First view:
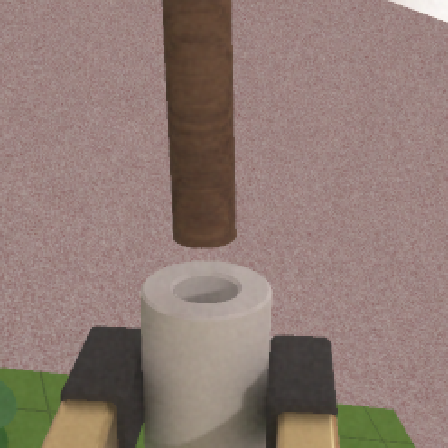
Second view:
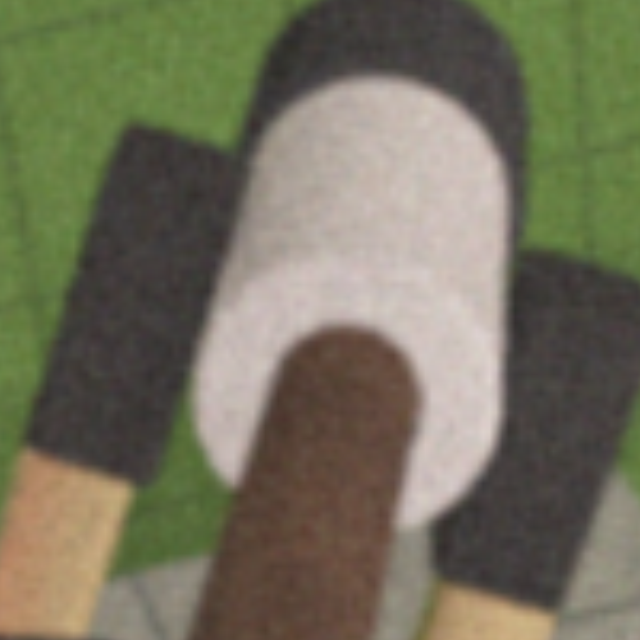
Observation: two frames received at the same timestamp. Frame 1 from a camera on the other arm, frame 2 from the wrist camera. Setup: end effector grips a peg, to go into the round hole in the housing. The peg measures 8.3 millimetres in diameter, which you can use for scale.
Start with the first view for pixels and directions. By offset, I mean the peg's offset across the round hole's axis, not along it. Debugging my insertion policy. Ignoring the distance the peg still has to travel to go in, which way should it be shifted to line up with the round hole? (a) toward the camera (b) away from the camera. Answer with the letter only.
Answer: a

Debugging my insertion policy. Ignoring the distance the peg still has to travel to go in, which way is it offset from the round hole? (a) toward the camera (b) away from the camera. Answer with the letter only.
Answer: b

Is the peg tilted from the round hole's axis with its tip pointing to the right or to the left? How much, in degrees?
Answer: 2° right

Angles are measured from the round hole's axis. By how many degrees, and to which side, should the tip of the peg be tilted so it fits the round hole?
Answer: 2° to the left
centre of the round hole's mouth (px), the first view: (206, 287)
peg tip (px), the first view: (204, 236)
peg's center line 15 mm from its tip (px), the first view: (200, 125)
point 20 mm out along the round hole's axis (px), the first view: (207, 140)
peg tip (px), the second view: (345, 395)
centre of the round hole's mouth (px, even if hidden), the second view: (345, 399)
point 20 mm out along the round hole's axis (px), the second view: (323, 540)
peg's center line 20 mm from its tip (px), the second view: (309, 532)
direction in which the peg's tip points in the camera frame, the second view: [0.14, -0.33, 0.93]
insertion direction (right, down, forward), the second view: [0.10, -0.36, 0.93]
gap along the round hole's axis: 6 mm
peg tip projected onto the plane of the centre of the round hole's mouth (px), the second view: (351, 356)
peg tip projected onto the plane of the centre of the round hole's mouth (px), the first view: (204, 278)

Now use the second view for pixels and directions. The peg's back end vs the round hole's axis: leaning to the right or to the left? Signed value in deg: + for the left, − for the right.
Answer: 2
